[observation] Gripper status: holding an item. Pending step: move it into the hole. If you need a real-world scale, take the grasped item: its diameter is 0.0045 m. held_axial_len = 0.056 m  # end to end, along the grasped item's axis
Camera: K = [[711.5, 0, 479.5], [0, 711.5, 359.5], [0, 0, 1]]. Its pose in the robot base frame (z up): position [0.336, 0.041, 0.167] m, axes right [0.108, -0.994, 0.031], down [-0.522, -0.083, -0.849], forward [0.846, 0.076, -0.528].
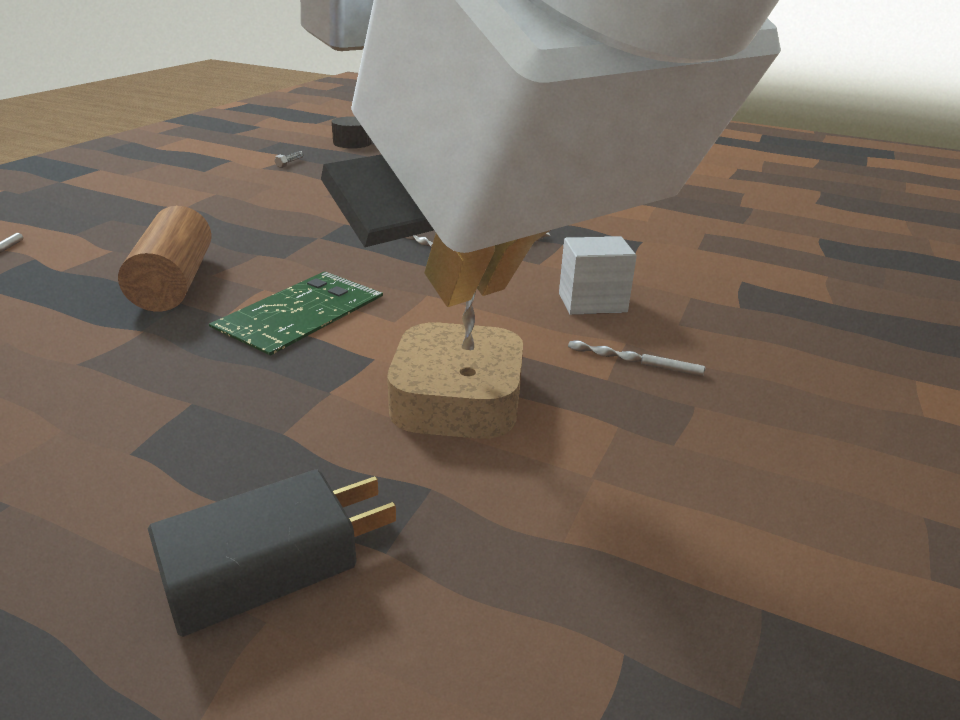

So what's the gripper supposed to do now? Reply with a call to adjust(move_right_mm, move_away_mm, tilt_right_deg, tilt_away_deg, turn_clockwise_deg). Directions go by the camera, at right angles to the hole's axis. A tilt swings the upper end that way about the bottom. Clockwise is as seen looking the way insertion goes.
adjust(0.3, 0.4, 0, 0, 0)

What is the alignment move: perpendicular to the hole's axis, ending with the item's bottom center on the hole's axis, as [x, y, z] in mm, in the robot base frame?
[0.4, -0.2, 0.0]

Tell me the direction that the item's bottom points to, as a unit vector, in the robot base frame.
[0.00, 0.00, -1.00]
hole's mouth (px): (468, 371)
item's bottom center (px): (467, 348)
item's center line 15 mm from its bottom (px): (468, 311)
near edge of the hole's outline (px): (467, 376)
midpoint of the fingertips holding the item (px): (465, 280)
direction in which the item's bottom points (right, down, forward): [-0.03, 0.85, 0.53]
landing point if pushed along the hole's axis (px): (467, 372)
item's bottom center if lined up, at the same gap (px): (468, 348)
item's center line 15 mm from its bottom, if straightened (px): (468, 311)
